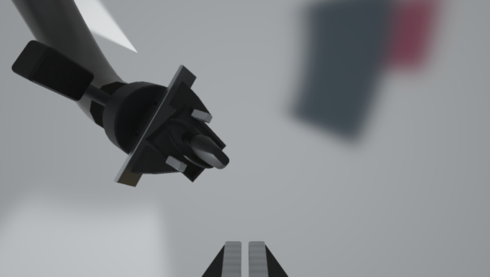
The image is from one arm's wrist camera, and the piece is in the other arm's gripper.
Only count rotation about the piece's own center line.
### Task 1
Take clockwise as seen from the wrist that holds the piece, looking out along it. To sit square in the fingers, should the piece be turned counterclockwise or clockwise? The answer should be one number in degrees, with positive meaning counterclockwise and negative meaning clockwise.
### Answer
-17
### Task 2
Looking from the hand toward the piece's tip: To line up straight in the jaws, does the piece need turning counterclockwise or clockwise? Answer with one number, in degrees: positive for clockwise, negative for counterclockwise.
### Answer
+17
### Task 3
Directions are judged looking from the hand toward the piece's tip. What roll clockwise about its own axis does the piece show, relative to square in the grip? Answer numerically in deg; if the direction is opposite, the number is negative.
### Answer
-17
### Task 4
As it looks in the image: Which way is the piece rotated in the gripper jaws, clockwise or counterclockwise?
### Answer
Clockwise
